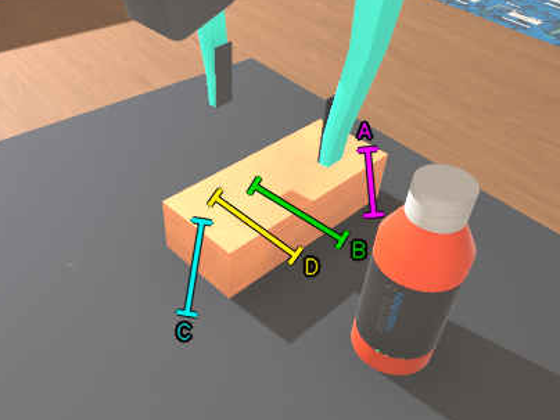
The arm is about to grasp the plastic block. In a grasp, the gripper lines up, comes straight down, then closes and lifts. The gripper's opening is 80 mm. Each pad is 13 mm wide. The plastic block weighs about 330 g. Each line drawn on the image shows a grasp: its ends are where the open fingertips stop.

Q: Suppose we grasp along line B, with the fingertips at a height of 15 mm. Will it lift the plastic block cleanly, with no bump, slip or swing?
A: No.
